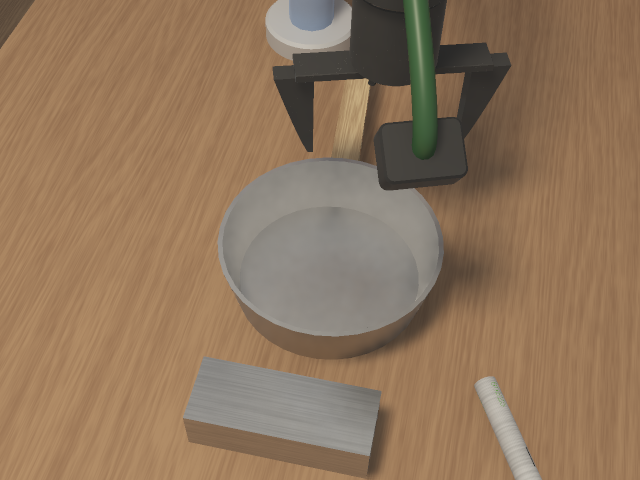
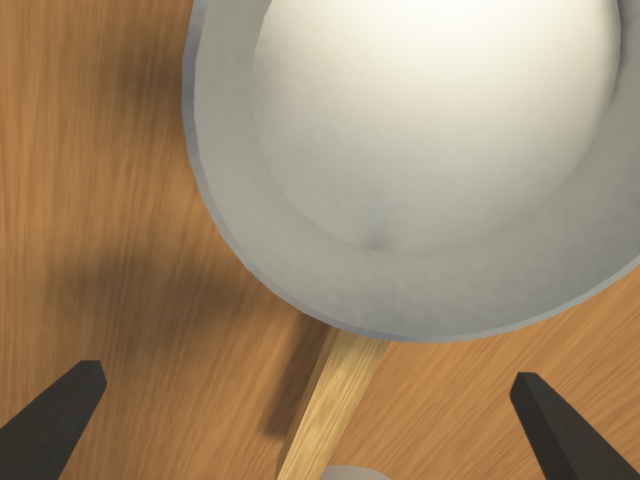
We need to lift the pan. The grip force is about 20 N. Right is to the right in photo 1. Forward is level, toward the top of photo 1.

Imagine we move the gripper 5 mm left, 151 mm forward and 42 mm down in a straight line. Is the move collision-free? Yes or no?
Yes
